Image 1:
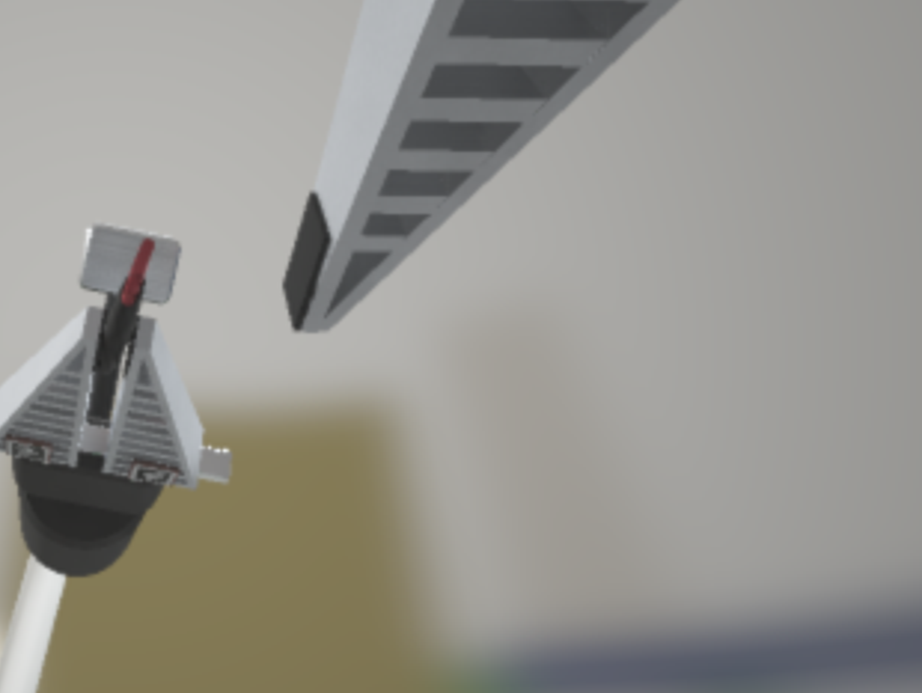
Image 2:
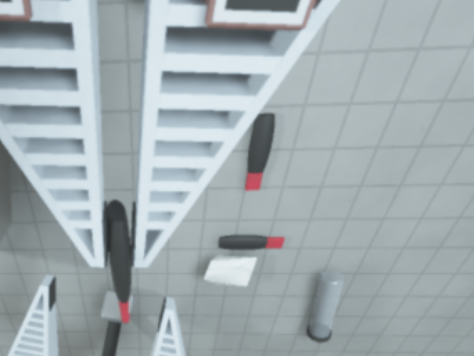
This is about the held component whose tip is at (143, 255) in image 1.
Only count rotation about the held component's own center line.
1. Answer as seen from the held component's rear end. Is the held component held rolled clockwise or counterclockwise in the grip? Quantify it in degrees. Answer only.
Counterclockwise, 10°
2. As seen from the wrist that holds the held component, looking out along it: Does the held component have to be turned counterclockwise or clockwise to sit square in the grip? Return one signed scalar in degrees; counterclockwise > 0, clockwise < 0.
-10
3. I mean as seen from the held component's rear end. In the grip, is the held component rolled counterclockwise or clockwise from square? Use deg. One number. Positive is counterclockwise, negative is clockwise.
10
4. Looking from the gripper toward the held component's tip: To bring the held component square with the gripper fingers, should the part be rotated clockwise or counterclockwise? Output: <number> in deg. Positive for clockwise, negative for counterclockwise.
10
